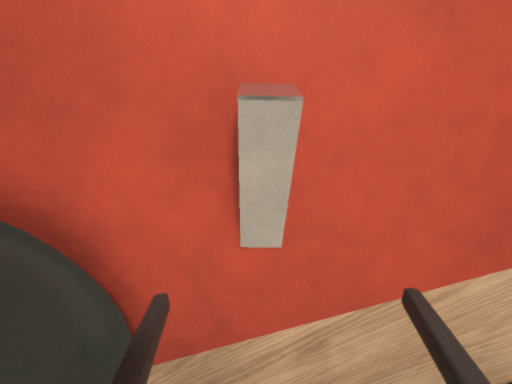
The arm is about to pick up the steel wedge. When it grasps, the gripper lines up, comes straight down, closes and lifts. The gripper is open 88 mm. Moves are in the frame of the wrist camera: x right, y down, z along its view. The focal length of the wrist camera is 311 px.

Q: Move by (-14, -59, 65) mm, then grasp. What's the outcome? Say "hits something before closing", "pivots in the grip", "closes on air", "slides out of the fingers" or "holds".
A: holds

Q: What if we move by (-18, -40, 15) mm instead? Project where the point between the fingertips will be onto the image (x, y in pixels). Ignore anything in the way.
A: (240, 192)

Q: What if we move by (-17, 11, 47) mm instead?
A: (245, 288)

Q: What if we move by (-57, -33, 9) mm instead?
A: (143, 208)

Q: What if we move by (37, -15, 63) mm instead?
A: (339, 234)

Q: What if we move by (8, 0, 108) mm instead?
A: (281, 246)

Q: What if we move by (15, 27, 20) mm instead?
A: (316, 342)

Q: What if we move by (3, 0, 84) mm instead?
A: (278, 253)
